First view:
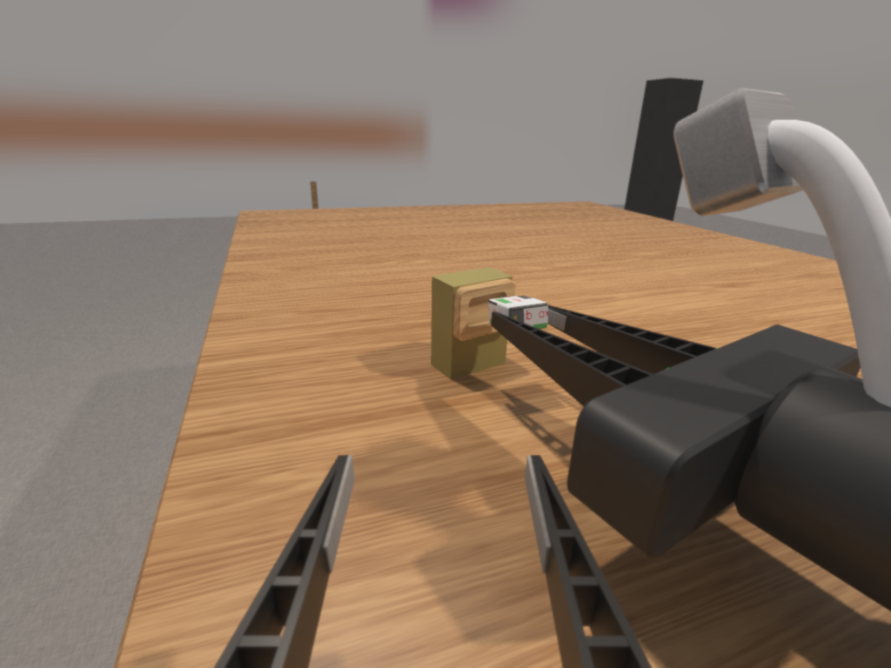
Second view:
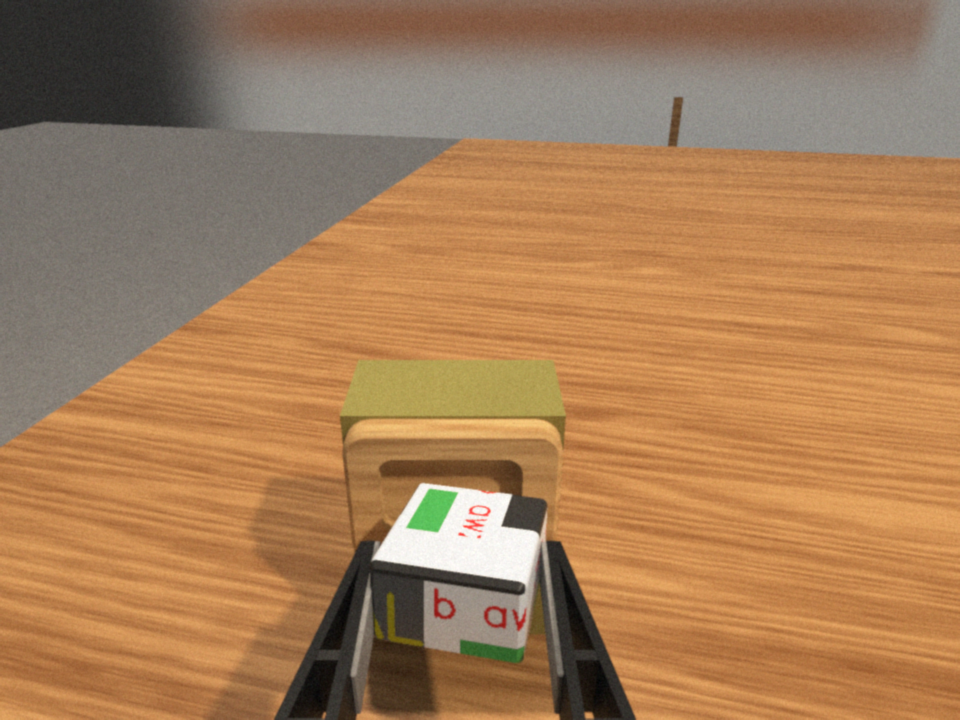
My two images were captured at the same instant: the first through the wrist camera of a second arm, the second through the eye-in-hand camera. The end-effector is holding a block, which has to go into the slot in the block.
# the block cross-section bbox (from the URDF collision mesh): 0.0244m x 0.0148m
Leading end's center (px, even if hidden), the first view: (506, 309)
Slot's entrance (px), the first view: (487, 309)
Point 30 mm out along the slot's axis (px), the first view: (520, 326)
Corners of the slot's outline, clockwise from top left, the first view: (469, 298), (507, 290), (504, 319), (467, 328)
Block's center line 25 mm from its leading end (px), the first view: (527, 317)
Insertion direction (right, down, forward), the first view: [-0.55, -0.35, 0.76]
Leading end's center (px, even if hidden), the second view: (481, 523)
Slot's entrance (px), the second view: (450, 498)
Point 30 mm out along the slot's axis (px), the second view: (444, 616)
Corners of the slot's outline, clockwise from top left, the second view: (376, 459), (523, 459), (520, 535), (382, 535)
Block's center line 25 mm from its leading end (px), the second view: (447, 608)
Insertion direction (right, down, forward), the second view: [0.00, -0.46, 0.89]
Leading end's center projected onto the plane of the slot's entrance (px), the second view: (481, 488)
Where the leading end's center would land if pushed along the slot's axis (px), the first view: (495, 303)
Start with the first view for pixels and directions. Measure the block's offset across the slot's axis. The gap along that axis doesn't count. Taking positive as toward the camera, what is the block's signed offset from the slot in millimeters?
-4 mm
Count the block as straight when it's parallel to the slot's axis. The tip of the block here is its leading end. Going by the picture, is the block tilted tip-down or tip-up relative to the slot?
tip-down
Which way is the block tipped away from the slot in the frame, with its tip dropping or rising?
dropping
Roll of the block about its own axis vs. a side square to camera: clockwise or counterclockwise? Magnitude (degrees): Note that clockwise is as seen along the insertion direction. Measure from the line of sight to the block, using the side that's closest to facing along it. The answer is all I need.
Counterclockwise, 26°
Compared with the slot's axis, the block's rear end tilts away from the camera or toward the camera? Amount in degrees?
Toward, 16°
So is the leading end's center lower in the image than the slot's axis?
No
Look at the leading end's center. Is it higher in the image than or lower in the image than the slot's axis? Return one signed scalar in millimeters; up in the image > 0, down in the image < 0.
5
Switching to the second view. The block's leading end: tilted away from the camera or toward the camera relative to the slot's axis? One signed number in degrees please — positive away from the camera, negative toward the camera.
9
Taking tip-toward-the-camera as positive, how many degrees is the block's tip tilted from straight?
-9 degrees
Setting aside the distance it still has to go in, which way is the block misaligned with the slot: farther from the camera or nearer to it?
Nearer
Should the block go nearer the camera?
No
